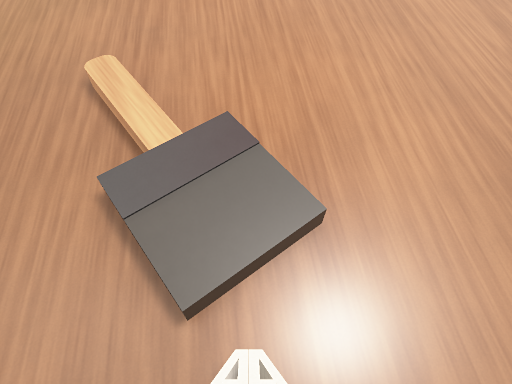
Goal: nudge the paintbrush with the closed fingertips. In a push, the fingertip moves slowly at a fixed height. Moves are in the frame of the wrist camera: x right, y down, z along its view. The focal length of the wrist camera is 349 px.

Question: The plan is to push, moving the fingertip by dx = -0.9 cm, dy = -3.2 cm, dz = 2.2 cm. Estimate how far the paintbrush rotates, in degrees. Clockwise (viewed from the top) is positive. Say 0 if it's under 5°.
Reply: 0
